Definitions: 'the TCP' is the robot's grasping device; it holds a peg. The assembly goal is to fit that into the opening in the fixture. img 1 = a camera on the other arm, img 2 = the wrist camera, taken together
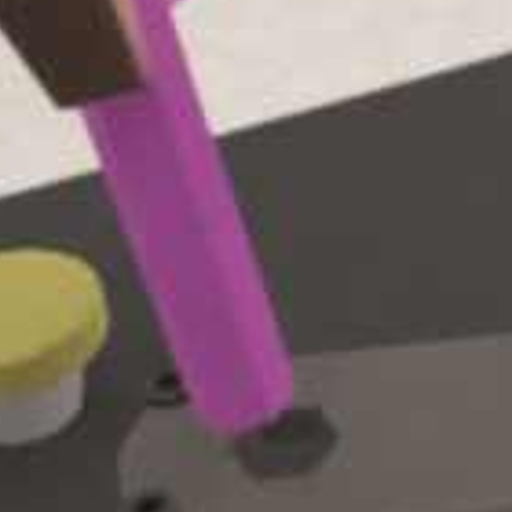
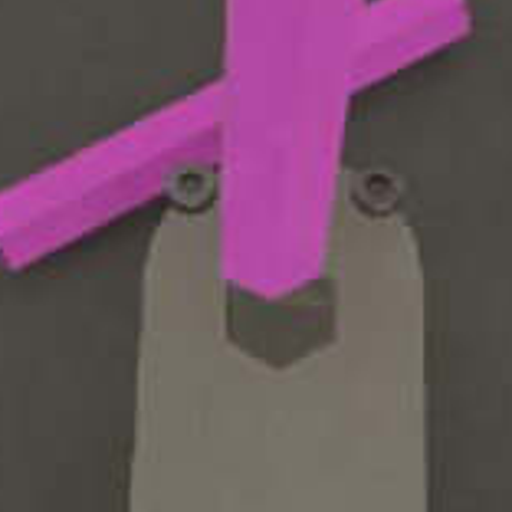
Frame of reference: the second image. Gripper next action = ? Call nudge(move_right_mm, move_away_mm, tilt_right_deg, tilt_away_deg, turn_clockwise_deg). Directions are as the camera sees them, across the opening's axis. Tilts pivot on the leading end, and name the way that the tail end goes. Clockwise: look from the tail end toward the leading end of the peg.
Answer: nudge(1.0, -3.7, -4, -8, 6)
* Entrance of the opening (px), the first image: (283, 439)
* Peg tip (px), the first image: (247, 403)
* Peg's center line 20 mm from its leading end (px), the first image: (202, 277)
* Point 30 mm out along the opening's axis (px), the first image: (255, 259)
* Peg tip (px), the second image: (269, 253)
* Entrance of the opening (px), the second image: (279, 309)
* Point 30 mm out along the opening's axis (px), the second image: (276, 196)
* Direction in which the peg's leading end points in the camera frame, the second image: [-0.07, 0.47, 0.88]
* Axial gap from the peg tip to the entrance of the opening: 0.82 cm
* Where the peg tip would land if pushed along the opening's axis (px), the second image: (270, 281)
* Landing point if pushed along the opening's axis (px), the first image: (255, 449)
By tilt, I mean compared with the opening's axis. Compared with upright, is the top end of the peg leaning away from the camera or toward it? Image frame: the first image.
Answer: away
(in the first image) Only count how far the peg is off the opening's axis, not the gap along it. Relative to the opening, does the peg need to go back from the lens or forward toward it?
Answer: Back from the lens, 0.6 mm.
